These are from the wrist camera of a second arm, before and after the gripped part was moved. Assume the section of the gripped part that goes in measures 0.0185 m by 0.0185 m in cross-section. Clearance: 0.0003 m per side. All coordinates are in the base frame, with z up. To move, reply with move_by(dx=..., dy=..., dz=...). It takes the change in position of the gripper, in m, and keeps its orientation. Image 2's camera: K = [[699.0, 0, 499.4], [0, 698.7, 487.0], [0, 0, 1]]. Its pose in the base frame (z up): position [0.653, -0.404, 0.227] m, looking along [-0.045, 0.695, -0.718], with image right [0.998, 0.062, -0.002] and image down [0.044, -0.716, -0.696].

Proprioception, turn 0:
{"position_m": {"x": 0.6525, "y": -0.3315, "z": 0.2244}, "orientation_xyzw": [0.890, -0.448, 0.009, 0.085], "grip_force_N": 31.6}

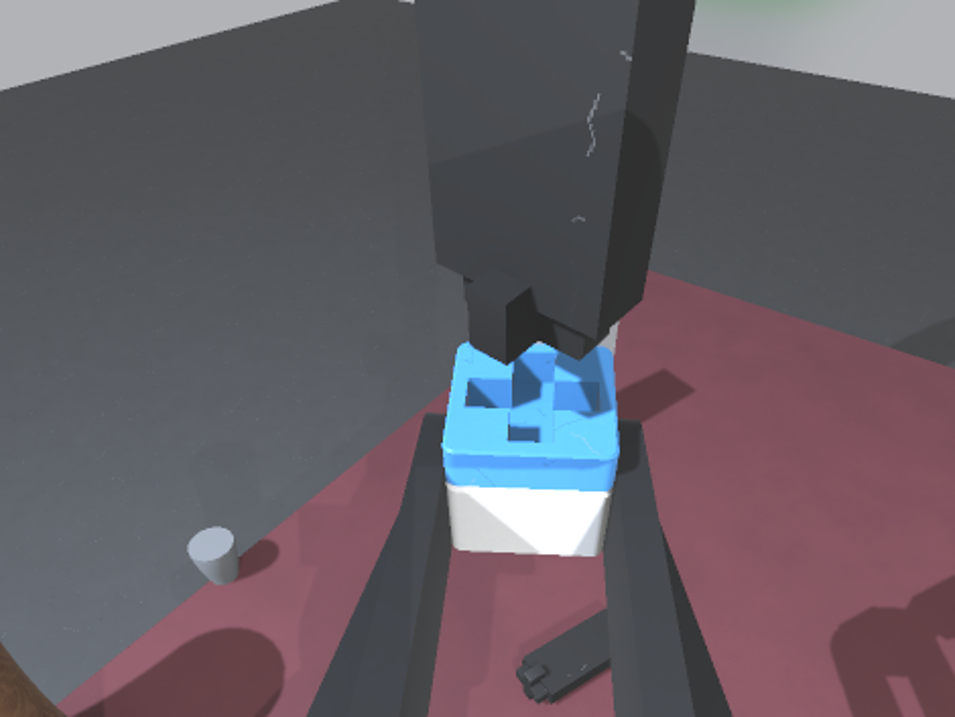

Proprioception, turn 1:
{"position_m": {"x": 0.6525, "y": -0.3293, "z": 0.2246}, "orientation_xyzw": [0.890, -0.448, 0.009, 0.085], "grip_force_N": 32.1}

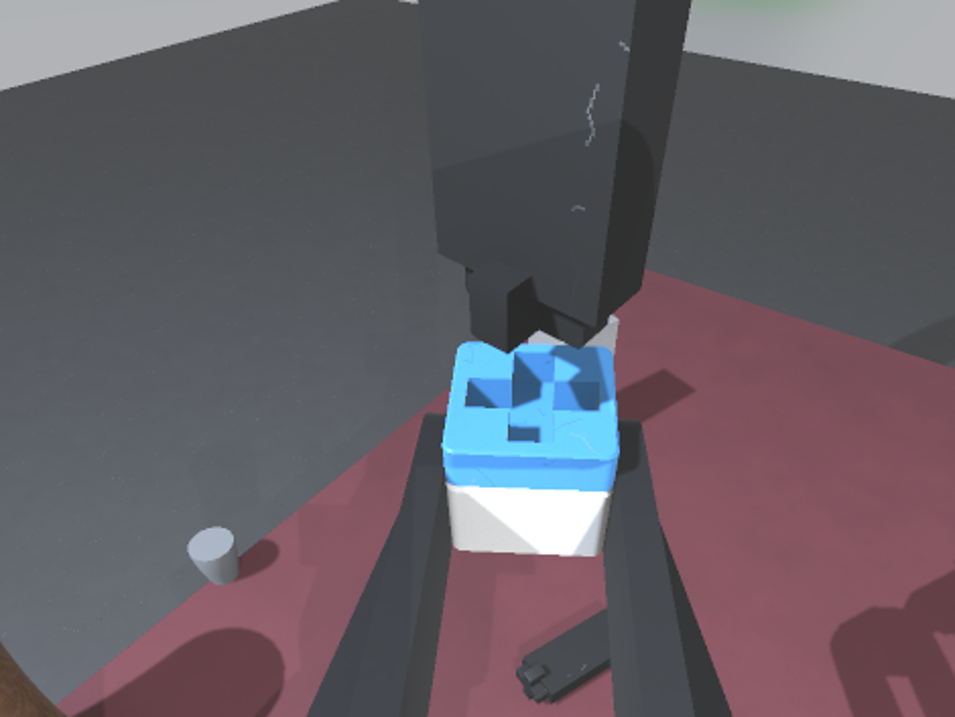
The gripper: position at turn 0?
{"x": 0.6525, "y": -0.3315, "z": 0.2244}

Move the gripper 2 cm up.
move_by(dx=0.0000, dy=0.0000, dz=0.0200)

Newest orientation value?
[0.890, -0.448, 0.009, 0.085]
